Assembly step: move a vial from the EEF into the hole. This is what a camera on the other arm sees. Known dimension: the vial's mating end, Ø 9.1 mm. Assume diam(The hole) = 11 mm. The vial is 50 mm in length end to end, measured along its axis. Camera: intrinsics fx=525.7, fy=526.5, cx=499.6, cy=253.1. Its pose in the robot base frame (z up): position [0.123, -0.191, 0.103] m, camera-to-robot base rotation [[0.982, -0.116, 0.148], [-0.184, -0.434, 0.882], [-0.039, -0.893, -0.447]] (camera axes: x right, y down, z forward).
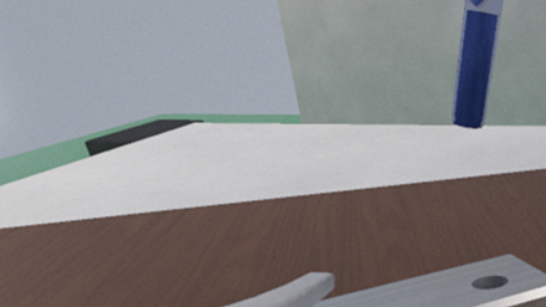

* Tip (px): [467, 124]
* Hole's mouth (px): [490, 282]
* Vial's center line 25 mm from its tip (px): [481, 23]
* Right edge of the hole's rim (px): [508, 280]
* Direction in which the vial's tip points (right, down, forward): [-0.16, 0.88, 0.45]
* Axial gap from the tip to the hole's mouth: 4.54 cm
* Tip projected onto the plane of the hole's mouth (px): [487, 282]
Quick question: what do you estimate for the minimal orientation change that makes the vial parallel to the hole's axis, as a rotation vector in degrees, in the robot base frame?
[-12, -13, 2]
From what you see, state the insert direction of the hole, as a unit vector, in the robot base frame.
[0.04, -0.16, -0.99]
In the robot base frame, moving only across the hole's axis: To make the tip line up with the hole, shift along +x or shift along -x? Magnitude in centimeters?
+x, 0.09 cm
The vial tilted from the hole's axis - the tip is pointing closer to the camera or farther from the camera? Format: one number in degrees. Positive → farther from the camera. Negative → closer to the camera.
10
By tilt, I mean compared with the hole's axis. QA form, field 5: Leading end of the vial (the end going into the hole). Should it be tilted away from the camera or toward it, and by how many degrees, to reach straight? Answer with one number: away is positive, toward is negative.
-10°
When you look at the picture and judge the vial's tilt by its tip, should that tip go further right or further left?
The tip should go further right.
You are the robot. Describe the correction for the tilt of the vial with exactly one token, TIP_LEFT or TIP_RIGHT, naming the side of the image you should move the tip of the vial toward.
TIP_RIGHT
